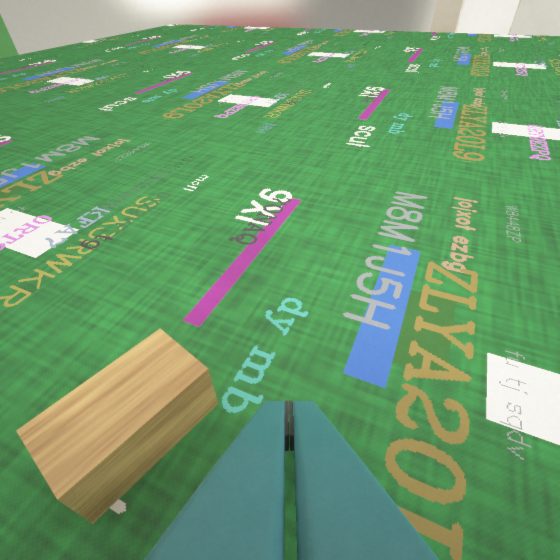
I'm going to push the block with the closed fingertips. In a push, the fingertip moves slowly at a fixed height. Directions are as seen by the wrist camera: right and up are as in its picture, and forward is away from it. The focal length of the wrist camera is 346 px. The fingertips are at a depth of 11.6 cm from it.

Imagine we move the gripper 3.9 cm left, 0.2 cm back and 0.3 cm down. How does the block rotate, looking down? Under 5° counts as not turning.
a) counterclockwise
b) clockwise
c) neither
a
